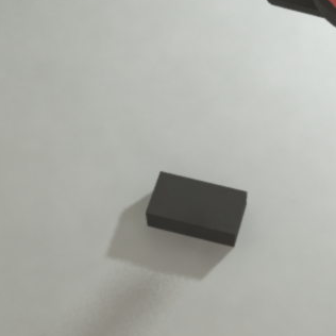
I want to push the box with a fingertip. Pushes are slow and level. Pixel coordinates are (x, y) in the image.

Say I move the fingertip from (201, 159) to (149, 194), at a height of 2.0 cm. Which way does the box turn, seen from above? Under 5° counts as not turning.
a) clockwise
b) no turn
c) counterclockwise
c
